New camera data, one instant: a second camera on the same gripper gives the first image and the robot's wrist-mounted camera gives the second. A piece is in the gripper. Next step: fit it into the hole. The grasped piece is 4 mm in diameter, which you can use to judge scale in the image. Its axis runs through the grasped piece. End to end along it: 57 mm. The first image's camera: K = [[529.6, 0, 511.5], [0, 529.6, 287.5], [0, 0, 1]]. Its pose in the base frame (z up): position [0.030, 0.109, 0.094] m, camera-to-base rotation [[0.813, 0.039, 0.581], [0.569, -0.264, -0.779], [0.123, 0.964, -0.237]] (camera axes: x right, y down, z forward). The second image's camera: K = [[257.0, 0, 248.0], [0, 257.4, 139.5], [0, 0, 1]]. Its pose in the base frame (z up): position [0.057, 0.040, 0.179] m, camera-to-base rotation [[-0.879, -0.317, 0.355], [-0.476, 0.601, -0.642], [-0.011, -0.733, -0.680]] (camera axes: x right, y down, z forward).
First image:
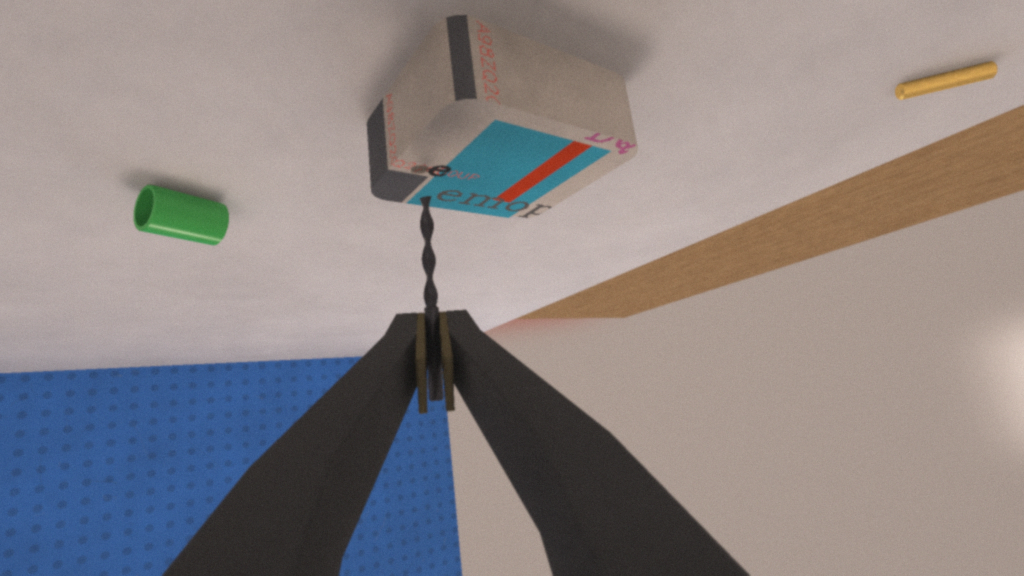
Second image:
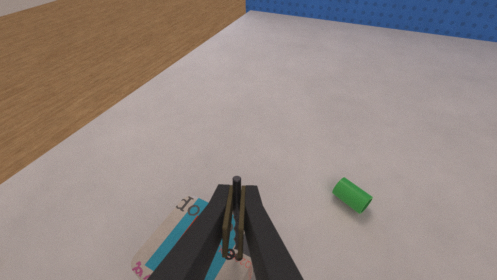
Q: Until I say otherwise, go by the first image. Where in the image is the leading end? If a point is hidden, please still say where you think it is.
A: (425, 197)

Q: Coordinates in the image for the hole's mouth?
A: (419, 169)

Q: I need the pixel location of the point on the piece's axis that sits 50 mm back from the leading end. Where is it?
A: (434, 374)

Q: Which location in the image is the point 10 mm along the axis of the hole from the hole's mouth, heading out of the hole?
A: (422, 202)

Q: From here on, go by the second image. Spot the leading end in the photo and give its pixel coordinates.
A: (236, 247)

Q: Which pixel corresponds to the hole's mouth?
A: (238, 256)

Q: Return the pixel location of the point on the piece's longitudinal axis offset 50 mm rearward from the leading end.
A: (236, 188)

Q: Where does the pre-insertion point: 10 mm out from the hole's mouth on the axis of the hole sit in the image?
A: (238, 249)

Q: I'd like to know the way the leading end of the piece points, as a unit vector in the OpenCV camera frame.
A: [-0.03, 0.80, 0.60]

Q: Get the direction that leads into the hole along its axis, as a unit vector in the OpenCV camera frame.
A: [0.01, 0.73, 0.68]

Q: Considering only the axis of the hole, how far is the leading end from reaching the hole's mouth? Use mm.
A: 8 mm

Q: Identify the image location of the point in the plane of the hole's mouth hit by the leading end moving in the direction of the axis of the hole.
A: (237, 252)

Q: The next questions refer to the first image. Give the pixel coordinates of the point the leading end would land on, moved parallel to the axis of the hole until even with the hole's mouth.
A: (423, 173)

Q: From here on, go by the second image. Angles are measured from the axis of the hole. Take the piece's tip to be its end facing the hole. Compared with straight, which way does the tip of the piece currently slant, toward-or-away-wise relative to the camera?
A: Toward the camera

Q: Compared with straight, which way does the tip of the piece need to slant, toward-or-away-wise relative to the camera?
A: Away from the camera

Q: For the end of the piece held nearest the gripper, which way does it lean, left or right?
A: right

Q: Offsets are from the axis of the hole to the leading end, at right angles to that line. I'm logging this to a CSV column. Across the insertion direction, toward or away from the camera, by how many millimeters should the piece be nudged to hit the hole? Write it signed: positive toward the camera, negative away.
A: 2
